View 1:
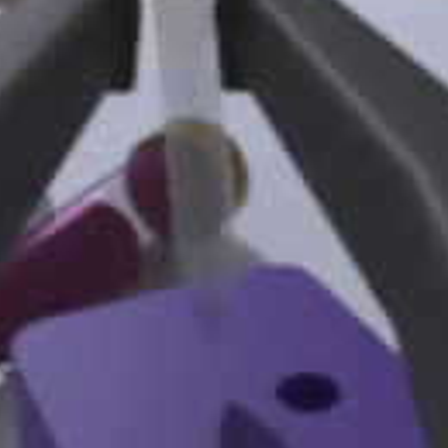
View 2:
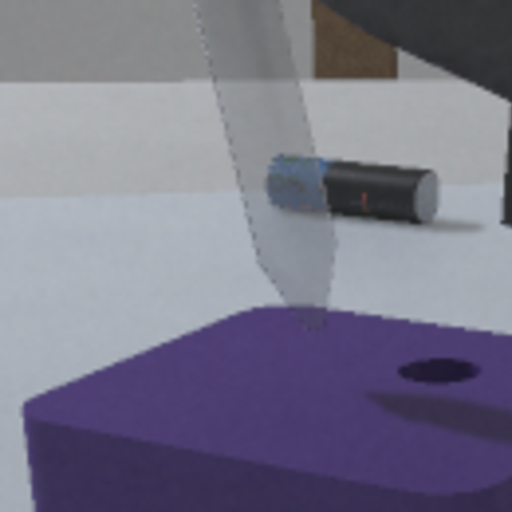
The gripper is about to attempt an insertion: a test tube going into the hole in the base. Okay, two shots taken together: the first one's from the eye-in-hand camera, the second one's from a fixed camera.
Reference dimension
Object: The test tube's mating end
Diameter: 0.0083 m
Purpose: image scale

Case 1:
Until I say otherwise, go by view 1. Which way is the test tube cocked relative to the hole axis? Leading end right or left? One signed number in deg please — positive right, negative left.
5
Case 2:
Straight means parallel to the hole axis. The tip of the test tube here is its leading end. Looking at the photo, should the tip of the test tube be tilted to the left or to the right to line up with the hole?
To the left.
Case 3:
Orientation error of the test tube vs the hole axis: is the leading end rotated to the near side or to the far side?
Near side
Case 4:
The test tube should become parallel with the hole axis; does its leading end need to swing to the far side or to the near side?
Far side
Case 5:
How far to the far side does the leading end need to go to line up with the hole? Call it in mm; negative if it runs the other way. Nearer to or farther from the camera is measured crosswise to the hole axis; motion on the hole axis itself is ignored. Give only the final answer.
-4
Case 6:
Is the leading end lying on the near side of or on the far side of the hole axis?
Far side
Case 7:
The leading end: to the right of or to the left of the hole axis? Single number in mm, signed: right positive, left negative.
-12
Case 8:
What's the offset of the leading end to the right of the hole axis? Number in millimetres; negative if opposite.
-12
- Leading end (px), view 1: (214, 336)
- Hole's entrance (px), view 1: (308, 392)
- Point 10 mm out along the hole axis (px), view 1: (307, 324)
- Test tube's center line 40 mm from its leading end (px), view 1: (187, 44)
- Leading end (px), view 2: (315, 328)
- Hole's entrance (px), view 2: (439, 370)
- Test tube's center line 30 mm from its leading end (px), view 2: (239, 13)
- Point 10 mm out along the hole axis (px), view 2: (440, 273)
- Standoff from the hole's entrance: 6 mm
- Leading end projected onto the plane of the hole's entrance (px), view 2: (317, 381)
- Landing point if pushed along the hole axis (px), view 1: (215, 373)
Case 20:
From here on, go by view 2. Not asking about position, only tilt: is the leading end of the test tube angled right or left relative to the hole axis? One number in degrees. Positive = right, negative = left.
13
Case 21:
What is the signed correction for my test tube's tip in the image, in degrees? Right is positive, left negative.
-13°
